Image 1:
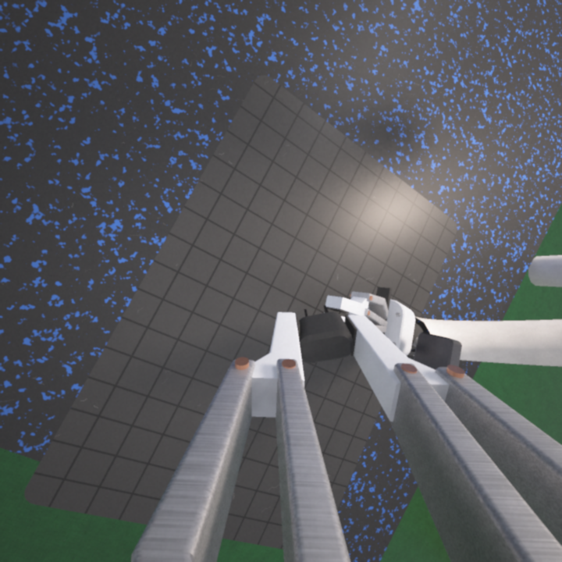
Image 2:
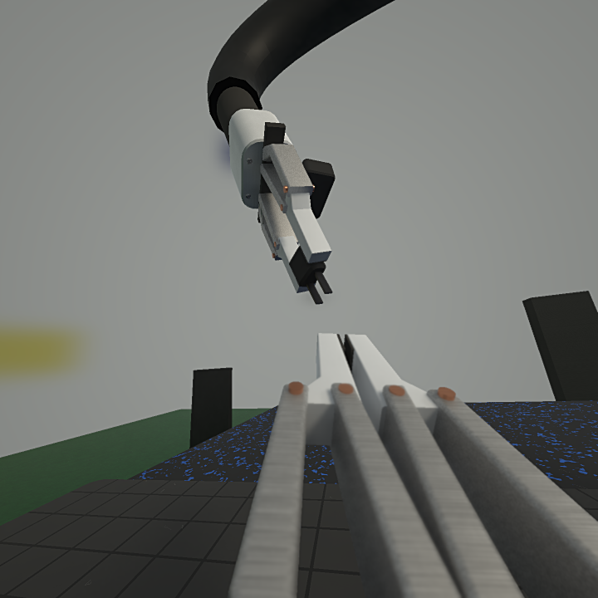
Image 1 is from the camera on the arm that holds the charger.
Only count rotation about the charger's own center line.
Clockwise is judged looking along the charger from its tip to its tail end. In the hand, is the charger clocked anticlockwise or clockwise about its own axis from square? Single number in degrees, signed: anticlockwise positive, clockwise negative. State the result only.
-15
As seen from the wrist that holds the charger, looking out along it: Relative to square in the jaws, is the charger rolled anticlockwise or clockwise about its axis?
anticlockwise
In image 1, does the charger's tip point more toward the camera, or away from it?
away
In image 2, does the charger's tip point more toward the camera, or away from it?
toward
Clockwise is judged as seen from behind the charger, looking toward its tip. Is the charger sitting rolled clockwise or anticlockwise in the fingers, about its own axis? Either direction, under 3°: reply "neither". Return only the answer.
anticlockwise
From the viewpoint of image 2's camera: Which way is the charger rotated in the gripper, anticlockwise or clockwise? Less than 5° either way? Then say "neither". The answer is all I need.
clockwise
